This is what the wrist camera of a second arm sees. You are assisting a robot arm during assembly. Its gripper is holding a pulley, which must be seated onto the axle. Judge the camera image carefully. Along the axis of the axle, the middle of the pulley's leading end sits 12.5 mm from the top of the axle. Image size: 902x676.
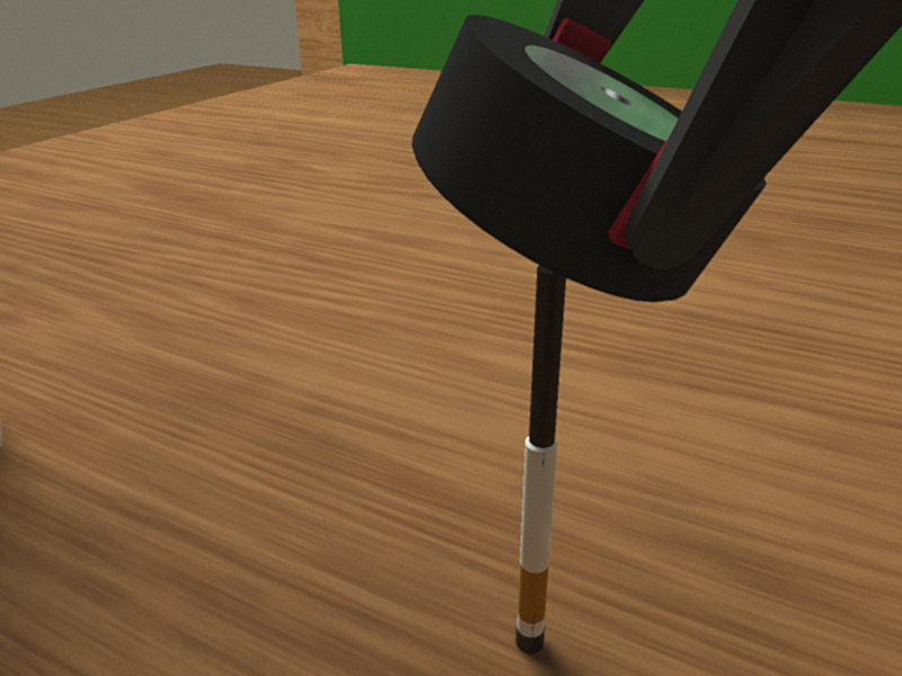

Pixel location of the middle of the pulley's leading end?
(552, 208)

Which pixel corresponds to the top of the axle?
(552, 268)

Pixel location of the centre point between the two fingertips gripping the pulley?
(583, 167)

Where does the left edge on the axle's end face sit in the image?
(536, 267)

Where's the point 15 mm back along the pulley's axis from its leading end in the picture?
(600, 125)

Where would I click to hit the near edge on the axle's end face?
(551, 274)

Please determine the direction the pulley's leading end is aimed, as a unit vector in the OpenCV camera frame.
[-0.42, 0.76, 0.49]

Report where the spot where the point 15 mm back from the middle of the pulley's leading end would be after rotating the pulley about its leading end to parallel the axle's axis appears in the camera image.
(557, 114)

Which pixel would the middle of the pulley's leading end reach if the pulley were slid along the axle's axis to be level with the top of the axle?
(548, 278)

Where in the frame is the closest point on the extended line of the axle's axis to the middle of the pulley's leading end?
(556, 200)

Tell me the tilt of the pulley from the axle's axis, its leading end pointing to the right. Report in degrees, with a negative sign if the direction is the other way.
-26

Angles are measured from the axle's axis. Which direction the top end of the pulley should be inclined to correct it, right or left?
It should be inclined to the left.

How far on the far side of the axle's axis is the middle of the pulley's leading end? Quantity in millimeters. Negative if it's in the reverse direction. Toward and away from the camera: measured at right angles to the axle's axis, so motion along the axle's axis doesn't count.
-5

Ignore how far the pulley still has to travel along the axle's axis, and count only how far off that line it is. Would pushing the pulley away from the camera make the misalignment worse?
No

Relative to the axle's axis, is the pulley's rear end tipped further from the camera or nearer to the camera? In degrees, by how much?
0°

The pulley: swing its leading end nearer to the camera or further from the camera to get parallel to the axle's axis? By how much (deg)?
0°
